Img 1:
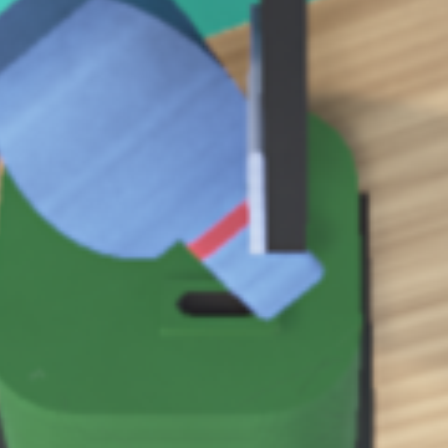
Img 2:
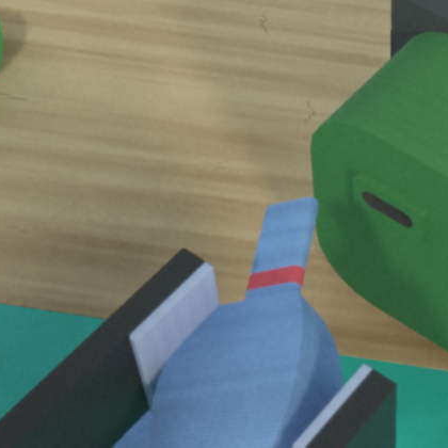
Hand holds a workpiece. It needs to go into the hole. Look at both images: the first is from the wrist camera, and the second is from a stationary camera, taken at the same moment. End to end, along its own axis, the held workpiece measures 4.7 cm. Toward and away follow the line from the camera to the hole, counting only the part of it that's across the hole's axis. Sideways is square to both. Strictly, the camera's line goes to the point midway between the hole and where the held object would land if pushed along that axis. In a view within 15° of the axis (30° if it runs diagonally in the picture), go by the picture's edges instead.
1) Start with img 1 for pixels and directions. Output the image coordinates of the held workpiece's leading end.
[291, 291]
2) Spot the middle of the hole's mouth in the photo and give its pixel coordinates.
[219, 303]
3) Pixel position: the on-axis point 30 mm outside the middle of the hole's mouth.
[209, 130]
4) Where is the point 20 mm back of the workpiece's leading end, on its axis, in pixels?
[191, 190]
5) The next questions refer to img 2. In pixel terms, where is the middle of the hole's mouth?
[387, 209]
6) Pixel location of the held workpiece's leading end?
[292, 205]
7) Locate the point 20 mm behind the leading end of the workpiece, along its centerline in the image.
[267, 317]
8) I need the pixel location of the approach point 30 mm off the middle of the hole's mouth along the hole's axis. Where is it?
[261, 341]
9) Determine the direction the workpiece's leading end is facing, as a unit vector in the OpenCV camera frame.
[0.07, -0.75, 0.65]
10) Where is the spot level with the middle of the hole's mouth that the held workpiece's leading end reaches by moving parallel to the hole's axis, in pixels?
[343, 155]
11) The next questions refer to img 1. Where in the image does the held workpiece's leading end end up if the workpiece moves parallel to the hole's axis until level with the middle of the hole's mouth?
[291, 356]
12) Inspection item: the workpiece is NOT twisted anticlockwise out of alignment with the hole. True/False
False
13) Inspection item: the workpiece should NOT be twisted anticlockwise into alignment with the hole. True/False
True
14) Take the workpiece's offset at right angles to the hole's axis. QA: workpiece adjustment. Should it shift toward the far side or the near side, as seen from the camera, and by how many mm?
Far side, 8 mm
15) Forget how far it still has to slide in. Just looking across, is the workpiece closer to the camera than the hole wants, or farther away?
closer
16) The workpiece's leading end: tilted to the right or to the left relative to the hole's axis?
right
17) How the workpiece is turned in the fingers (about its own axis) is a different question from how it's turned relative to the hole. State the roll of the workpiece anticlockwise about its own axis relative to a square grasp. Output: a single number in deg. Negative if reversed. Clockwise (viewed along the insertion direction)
26.4
